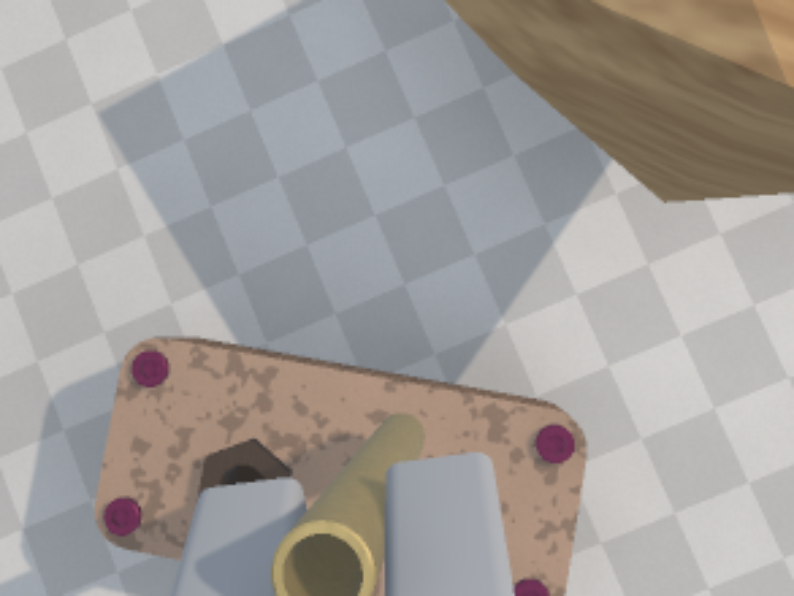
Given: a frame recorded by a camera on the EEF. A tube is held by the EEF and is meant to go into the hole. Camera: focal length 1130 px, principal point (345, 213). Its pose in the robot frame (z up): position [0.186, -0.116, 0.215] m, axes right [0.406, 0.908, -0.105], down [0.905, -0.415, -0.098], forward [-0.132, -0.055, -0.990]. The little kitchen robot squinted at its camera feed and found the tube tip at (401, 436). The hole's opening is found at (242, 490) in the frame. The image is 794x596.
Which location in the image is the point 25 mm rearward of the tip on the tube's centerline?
(391, 454)
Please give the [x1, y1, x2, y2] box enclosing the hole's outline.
[218, 465, 266, 514]
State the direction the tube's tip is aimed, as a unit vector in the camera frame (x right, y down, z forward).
[0.10, 0.10, 0.99]
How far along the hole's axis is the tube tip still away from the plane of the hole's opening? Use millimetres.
Unclear when looking along the axis: roughly 0 to 12 mm. A look from the side would settle it.
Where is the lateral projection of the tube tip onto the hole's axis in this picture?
(233, 496)
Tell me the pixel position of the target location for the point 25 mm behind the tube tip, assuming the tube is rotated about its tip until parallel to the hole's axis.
(391, 454)
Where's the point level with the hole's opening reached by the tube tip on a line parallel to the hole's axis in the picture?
(403, 432)
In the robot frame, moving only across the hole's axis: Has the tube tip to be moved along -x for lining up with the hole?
yes
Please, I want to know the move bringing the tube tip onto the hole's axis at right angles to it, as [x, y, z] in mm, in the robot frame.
[-2.1, -28.7, 0.0]
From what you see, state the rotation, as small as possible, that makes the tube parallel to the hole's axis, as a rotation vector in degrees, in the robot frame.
[0, 0, 0]
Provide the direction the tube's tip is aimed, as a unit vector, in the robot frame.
[0.00, 0.00, -1.00]
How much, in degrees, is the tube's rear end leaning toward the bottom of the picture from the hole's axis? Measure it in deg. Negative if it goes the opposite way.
0
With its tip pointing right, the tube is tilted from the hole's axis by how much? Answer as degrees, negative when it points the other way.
0
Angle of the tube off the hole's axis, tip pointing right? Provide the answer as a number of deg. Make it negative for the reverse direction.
0
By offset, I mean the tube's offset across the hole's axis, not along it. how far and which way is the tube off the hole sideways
27.1 mm right
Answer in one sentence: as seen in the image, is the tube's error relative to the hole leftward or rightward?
Its error is rightward.
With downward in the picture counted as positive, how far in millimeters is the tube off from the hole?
-9.8 mm
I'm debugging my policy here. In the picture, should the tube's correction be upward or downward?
Downward
